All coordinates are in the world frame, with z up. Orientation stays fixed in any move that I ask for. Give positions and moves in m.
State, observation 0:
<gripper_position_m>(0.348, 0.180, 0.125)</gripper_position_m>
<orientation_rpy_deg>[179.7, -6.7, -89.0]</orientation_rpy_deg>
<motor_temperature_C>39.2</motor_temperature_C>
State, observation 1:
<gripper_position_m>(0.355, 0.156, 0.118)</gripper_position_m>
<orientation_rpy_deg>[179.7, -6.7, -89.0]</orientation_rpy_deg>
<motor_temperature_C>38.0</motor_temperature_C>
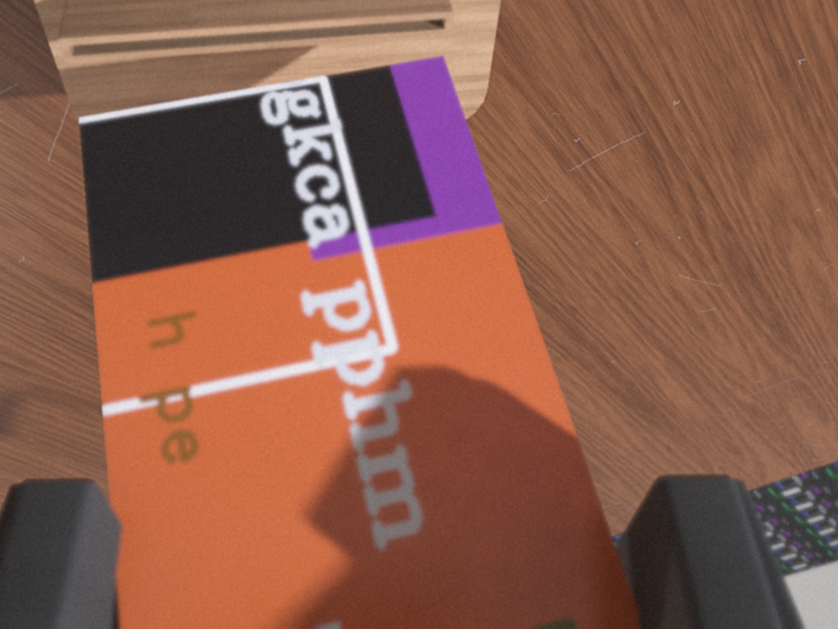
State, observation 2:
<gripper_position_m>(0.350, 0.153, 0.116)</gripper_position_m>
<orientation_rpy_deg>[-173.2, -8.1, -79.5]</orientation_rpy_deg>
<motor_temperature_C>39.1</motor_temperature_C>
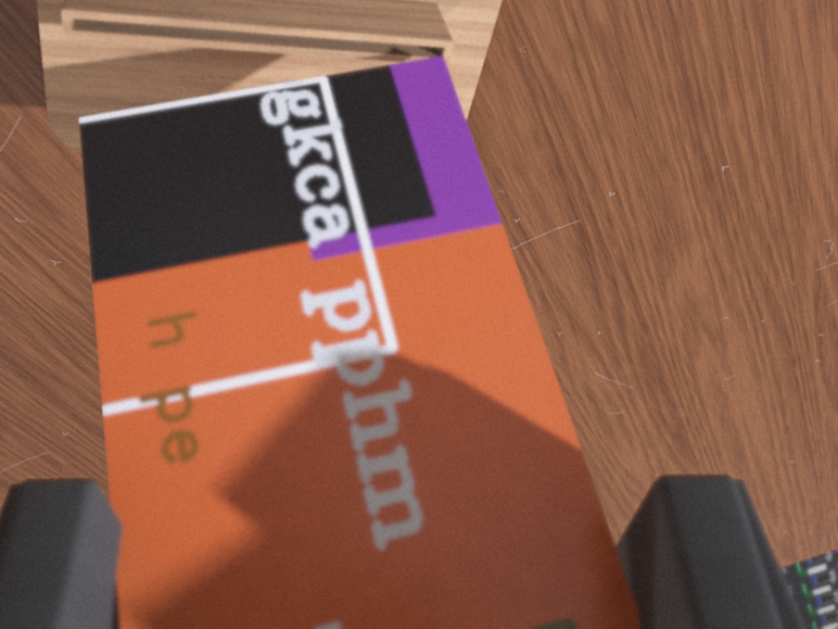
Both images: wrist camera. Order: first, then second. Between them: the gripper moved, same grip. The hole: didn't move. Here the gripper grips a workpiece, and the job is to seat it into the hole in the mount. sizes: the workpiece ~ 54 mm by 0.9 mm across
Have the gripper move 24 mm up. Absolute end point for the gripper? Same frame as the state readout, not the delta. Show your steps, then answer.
Now at (0.350, 0.153, 0.116)
Move by (0.000, 0.000, 0.024)
x: 0.350 + 0.000 = 0.350
y: 0.153 + 0.000 = 0.153
z: 0.116 + 0.024 = 0.140
=> (0.350, 0.153, 0.140)
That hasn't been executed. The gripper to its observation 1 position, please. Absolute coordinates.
(0.355, 0.156, 0.118)
